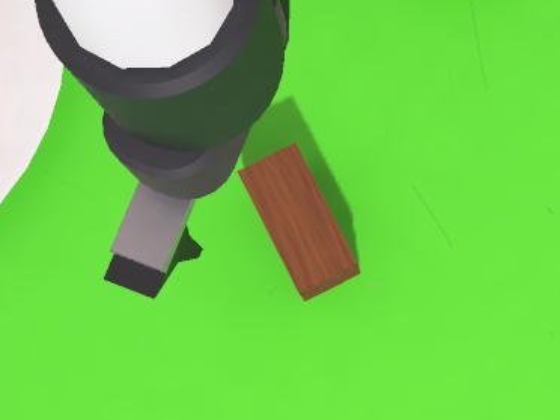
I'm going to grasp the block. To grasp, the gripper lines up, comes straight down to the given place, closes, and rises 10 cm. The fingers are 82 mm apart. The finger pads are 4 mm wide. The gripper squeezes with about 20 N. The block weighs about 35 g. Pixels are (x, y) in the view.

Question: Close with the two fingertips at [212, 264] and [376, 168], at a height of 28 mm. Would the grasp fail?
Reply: No
